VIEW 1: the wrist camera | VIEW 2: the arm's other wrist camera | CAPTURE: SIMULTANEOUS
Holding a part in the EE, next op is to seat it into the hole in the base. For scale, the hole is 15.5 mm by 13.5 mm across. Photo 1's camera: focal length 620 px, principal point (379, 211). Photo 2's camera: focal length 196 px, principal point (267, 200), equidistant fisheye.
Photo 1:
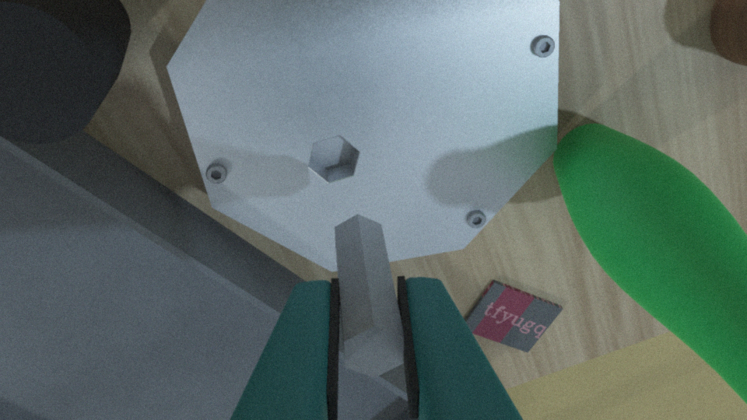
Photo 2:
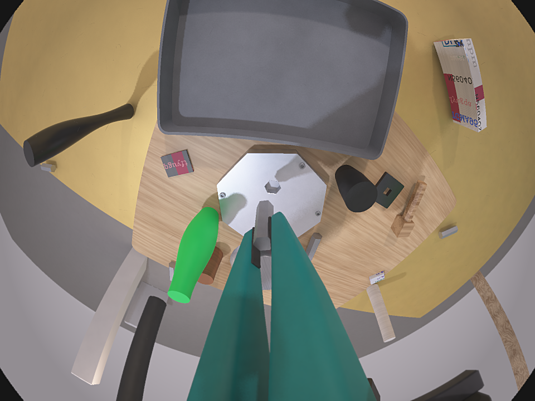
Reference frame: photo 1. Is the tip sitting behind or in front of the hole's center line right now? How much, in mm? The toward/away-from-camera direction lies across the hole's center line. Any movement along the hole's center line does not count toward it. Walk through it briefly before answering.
Photo 1: tip at (358, 236), hole at (334, 159)
Photo 2: tip at (265, 206), hole at (272, 187)
Let g be the gap along the axis, d the offset away from photo 1's camera, and s the offset to the right in photo 1
s ≈ 4.0 mm
In photo 1 it looks 19.6 mm out along the axis: 0.44 g + 0.9 d - 0.02 s = 19.6
In photo 2 it looks 15.1 mm out along the axis: 0.47 g - 0.68 d + 0.56 s = 15.1
Solving: g = 34.6 mm, d = 5.0 mm
=> behind, 5.0 mm
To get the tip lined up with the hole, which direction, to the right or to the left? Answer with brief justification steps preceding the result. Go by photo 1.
Tip at (358, 236), hole at (334, 159)
Gap along the axis ≈ 34.5 mm
Pushed straight in, it lands at (349, 174)
Its miss has a component of 13.6 px to the right
Scale that way ≈ 3.4 px/mm
Offset = 13.6 / 3.4 = 4.0 mm
=> left
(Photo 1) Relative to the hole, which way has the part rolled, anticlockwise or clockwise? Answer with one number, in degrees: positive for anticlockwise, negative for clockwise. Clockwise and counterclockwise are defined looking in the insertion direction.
15
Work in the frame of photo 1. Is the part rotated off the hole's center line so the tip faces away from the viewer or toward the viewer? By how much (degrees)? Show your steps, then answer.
If it were straight, the part would be seen about 33° from end-on
It's seen about 33° from end-on
Its back end leans 33 - 33 = 0°
=> 0°
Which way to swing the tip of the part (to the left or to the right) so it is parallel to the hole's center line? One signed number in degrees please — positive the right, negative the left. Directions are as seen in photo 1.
0
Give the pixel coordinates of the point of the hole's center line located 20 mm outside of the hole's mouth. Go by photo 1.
(337, 192)
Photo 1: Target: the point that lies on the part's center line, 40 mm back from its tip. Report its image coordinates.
(374, 348)
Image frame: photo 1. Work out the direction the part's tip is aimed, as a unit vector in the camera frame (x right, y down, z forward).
[-0.11, -0.51, 0.86]
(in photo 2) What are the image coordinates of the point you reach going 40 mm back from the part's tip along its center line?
(263, 242)
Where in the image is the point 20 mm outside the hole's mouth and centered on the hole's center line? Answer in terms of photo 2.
(273, 198)
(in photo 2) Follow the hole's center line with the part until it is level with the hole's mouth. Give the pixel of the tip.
(265, 186)
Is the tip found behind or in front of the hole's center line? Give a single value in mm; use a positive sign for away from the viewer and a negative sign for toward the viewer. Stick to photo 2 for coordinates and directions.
-1.2
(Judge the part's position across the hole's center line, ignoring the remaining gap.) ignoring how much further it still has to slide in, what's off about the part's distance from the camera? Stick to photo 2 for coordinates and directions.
it's too close
